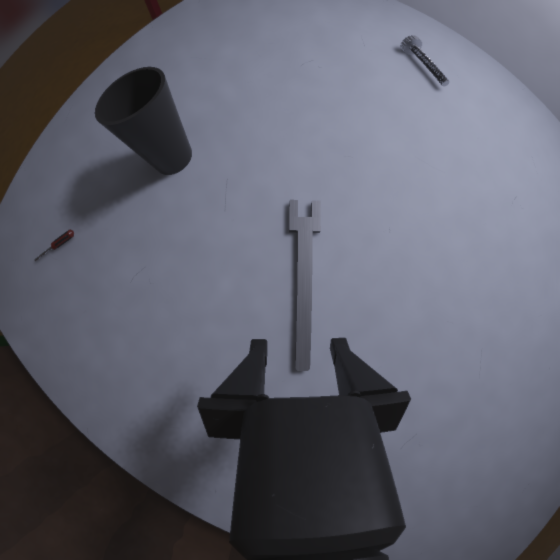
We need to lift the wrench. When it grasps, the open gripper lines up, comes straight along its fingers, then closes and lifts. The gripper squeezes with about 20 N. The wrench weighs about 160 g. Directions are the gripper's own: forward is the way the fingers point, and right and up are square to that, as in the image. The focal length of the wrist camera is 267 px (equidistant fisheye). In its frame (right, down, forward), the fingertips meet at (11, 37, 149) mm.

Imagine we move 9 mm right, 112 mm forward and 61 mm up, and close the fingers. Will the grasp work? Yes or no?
No

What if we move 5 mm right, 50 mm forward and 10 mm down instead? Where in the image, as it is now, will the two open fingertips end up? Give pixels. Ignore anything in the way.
(277, 313) and (324, 312)

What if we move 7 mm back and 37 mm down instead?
(269, 395) and (325, 394)

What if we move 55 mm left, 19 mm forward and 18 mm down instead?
(191, 346) and (241, 347)

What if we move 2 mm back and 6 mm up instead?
(266, 339) and (331, 338)
